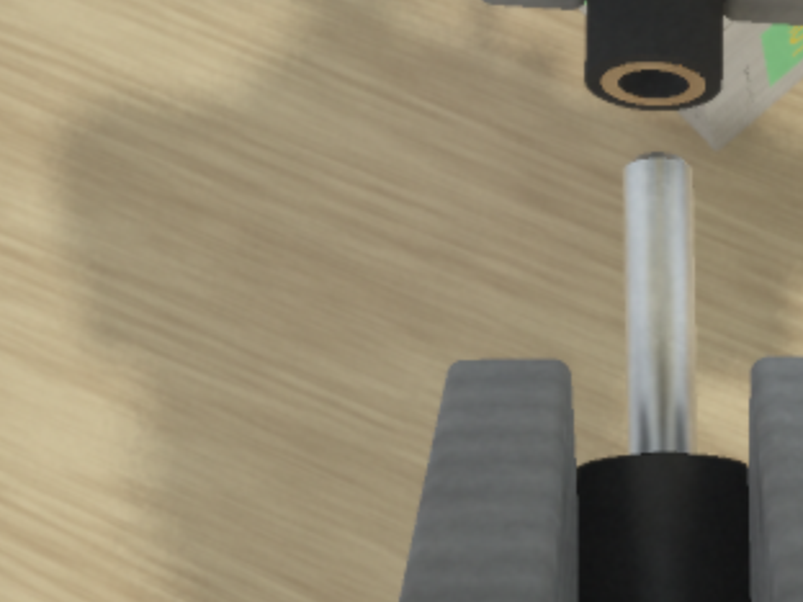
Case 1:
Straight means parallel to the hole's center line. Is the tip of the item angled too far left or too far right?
Too far left
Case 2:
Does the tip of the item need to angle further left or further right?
Further right
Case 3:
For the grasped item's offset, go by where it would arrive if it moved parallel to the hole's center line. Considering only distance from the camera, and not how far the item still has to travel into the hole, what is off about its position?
It is too close to the camera
